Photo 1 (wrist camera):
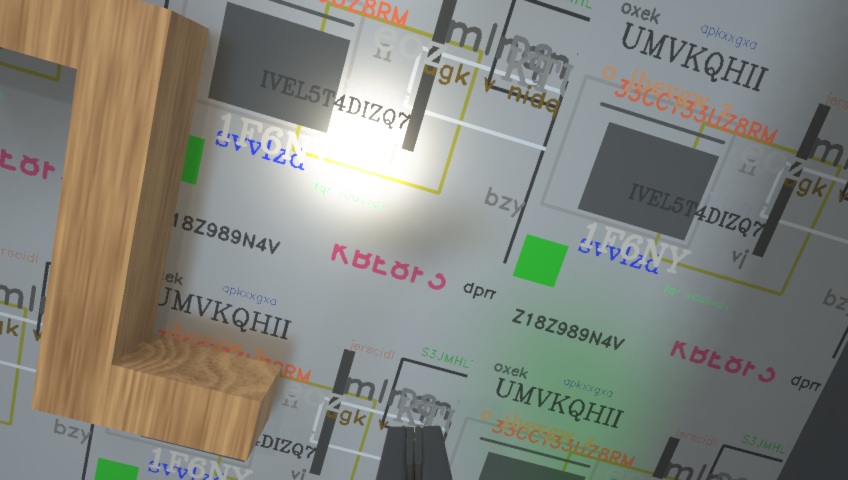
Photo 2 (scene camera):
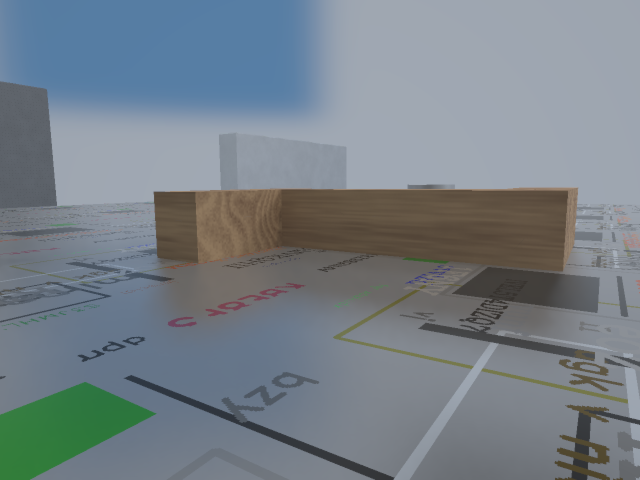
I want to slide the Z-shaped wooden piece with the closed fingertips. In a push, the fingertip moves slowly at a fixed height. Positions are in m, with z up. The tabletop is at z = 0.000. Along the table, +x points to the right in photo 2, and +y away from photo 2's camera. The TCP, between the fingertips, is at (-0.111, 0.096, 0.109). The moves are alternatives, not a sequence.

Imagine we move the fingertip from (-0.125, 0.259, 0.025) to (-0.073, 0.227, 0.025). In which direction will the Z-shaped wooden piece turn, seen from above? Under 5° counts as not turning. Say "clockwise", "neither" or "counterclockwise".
neither

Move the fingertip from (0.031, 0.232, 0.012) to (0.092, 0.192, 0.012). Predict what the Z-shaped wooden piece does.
It slides, and turns clockwise by about 15° (seen from above).

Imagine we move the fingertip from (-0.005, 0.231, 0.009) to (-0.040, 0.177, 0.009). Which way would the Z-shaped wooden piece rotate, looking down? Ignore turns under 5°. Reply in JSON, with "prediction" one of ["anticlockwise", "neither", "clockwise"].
{"prediction": "clockwise"}
